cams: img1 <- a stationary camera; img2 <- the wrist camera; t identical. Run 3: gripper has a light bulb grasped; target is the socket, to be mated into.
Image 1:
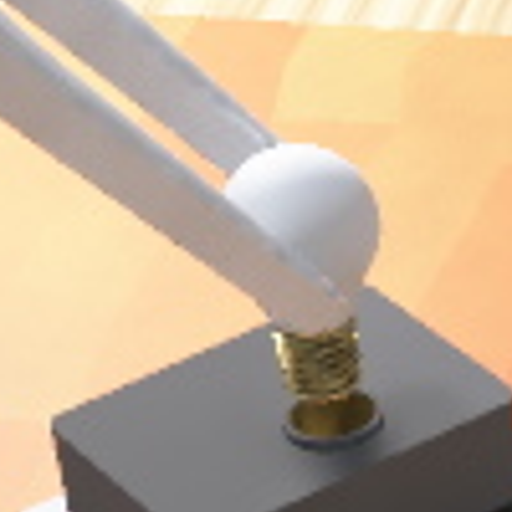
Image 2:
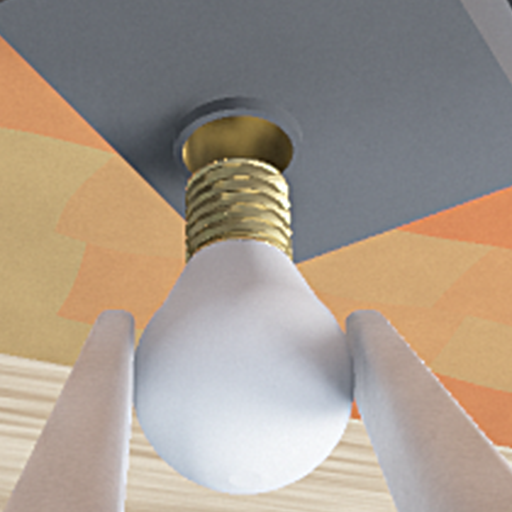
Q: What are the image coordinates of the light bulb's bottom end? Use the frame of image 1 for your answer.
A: [324, 381]
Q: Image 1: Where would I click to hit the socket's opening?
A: [332, 412]
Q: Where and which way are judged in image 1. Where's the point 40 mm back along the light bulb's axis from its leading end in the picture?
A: [290, 177]
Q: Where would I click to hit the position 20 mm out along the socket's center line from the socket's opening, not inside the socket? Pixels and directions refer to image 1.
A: [317, 314]
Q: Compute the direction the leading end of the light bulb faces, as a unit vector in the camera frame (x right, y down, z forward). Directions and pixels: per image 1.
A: [0.10, 0.79, 0.60]
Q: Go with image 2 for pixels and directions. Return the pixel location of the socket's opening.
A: [238, 153]
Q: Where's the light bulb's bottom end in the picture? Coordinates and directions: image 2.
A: [236, 189]
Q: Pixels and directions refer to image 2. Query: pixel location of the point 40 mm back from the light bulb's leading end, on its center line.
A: [244, 449]
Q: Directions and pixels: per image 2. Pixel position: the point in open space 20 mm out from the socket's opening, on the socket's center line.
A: [242, 271]
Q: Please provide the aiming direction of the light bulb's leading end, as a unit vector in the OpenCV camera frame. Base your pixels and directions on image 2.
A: [0.00, -0.84, 0.55]
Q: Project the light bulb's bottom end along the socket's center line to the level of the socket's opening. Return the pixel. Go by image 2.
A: [235, 150]
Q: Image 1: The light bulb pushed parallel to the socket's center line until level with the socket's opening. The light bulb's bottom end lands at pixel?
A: [329, 414]
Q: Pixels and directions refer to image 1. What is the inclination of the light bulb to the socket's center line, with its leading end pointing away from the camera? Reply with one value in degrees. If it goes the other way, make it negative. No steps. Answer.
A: 0
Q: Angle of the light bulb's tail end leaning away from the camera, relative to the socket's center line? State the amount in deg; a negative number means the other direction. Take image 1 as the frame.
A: 0
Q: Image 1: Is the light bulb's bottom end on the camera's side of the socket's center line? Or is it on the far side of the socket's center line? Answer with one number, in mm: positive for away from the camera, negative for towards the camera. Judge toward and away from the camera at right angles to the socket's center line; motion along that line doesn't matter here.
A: -0.4
